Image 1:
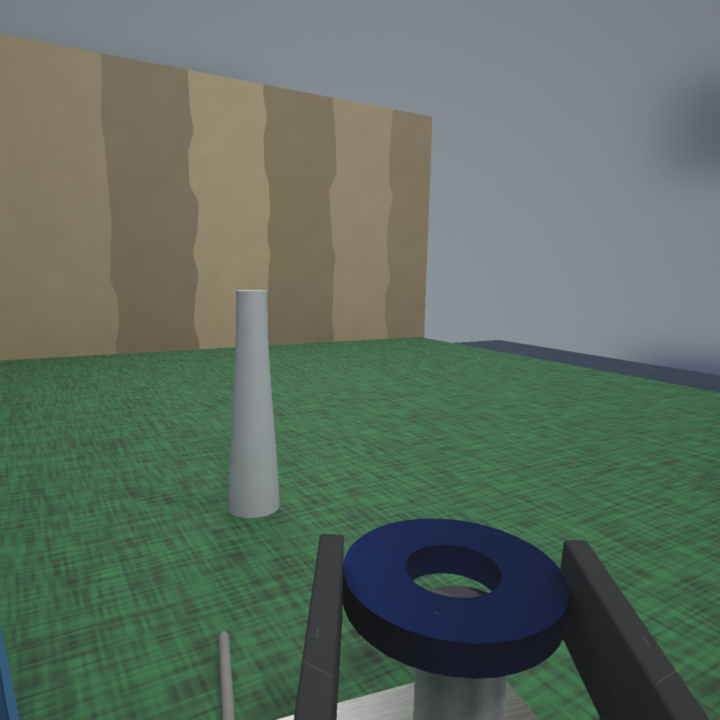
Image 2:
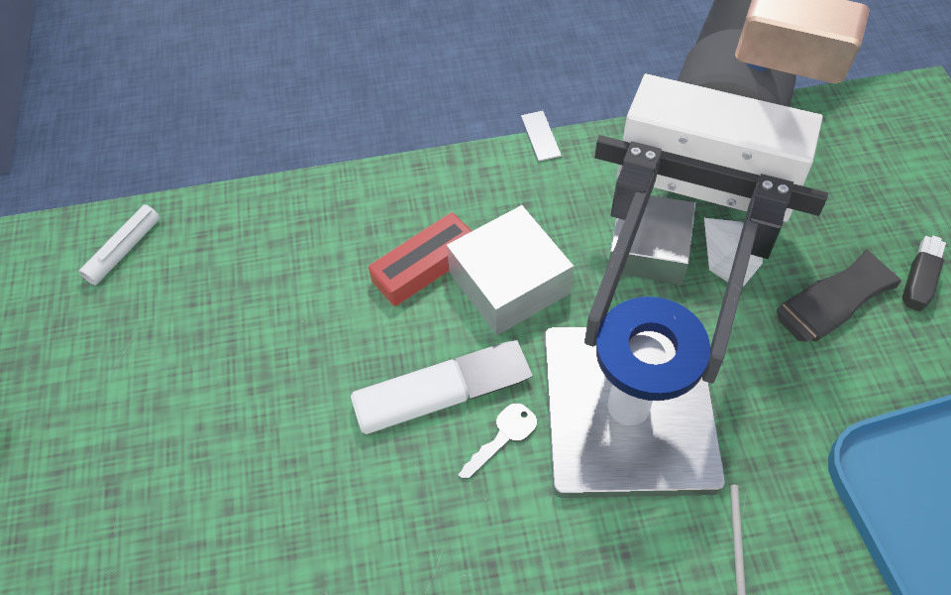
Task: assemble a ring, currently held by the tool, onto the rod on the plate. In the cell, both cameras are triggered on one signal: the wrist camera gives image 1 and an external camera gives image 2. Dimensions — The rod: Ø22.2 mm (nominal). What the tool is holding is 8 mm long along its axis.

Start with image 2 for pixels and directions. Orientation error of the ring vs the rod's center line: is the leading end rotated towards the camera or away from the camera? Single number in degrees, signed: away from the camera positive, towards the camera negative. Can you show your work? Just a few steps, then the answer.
If it were straight, the ring would be seen about 30° from end-on
It's seen about 32° from end-on
Its back end leans 32 - 30 = 2° away from the camera, so its leading end points towards the camera
=> -2
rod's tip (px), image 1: (463, 610)
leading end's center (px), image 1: (450, 599)
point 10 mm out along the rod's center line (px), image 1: (465, 572)
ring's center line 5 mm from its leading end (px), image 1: (452, 580)
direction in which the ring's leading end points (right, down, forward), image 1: [-0.03, 0.98, 0.19]
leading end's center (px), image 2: (651, 351)
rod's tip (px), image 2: (642, 355)
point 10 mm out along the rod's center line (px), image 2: (645, 344)
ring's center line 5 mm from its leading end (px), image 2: (652, 346)
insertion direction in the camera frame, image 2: [0.04, 0.53, 0.84]
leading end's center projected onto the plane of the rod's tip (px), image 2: (650, 355)
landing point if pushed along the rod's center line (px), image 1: (450, 612)
